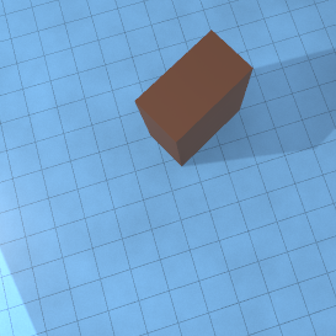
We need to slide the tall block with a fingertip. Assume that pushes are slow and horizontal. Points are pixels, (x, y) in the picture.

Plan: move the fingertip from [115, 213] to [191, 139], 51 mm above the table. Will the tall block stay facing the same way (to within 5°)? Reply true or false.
false
